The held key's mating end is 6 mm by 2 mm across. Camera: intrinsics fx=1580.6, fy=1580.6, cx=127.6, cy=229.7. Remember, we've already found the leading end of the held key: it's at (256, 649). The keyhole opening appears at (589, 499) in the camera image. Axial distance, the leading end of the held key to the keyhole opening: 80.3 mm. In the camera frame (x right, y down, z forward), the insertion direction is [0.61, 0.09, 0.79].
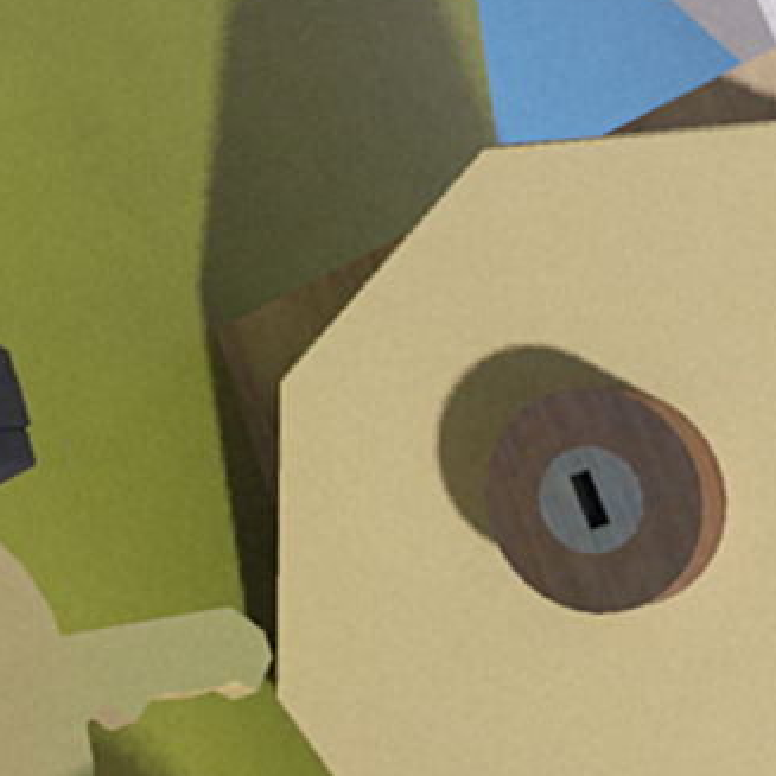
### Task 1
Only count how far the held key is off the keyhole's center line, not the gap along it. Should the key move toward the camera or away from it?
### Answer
away
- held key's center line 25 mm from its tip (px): (19, 700)
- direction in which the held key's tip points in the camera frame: [0.61, 0.09, 0.79]
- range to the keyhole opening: 18.9 cm
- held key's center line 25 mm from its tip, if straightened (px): (19, 699)
